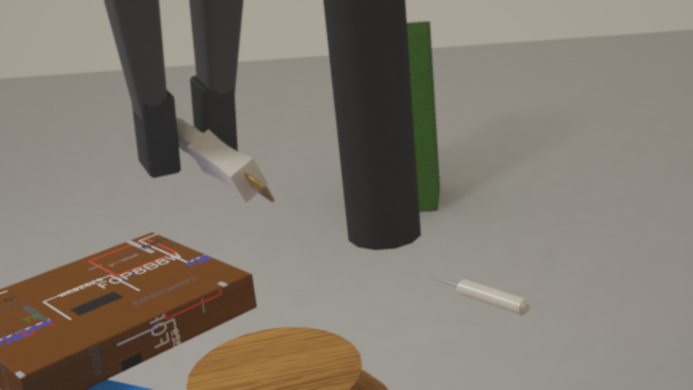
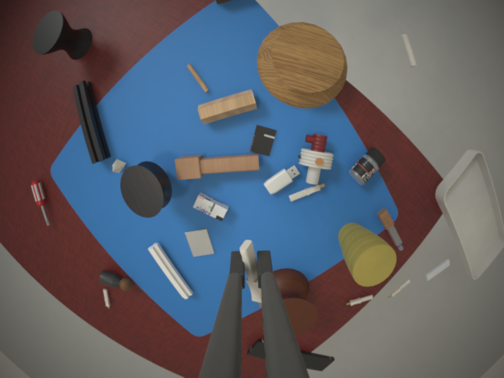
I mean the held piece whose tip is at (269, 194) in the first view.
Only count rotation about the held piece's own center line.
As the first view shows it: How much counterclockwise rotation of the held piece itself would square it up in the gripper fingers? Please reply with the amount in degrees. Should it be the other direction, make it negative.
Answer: -26

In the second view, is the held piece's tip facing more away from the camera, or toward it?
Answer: away
